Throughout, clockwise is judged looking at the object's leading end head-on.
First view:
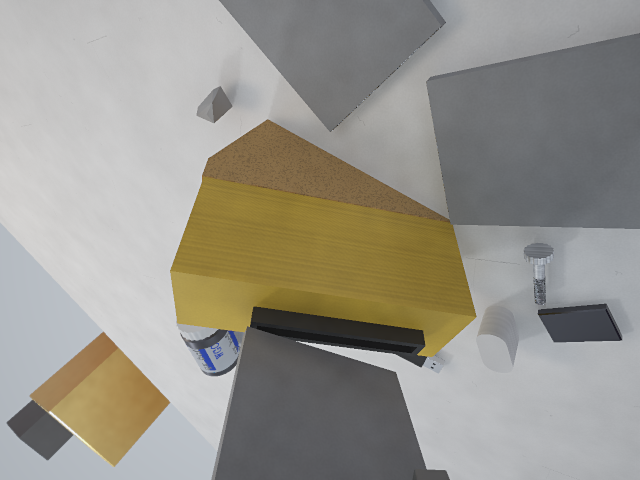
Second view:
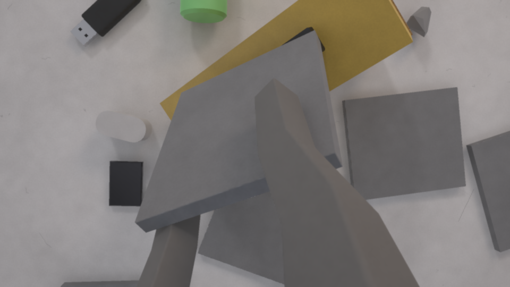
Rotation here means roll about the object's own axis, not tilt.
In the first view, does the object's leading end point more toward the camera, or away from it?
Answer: Away

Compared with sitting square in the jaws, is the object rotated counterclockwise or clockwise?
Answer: Counterclockwise

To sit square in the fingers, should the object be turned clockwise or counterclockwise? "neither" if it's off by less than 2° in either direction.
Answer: Clockwise
